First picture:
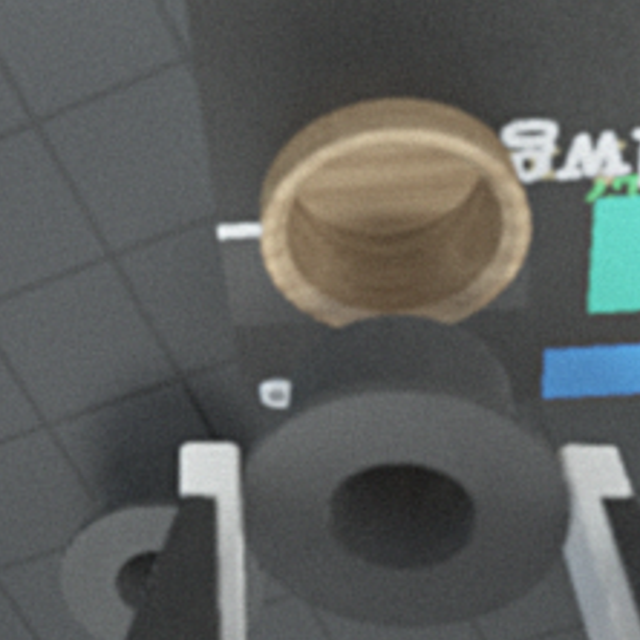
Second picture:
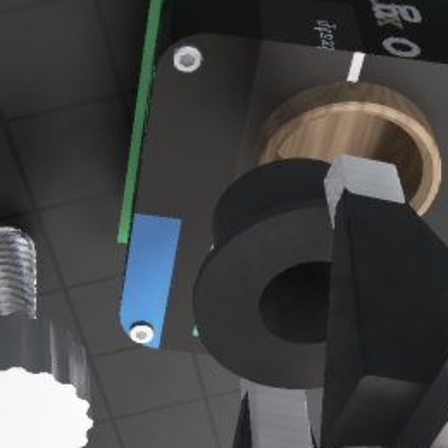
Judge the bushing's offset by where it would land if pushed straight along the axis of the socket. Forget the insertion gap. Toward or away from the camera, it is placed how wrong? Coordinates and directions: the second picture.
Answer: Too much toward the camera
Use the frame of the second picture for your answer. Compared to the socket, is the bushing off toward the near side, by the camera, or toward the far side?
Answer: Toward the near side, 5 mm.
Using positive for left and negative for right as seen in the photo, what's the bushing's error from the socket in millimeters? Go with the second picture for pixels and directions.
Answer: +12 mm
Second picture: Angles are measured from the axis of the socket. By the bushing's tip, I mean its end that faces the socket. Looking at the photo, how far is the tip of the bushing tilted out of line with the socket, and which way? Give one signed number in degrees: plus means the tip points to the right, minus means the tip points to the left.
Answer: -6.3°
